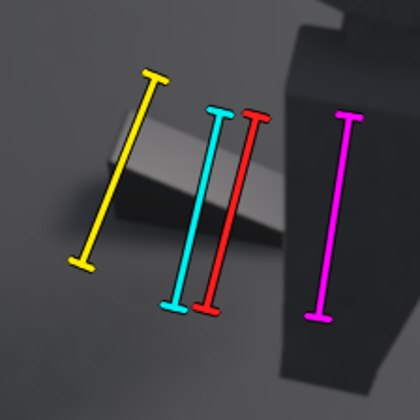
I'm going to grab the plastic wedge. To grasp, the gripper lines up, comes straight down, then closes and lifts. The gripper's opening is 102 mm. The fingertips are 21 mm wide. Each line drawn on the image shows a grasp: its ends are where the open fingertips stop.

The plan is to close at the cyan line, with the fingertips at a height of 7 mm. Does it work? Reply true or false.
true
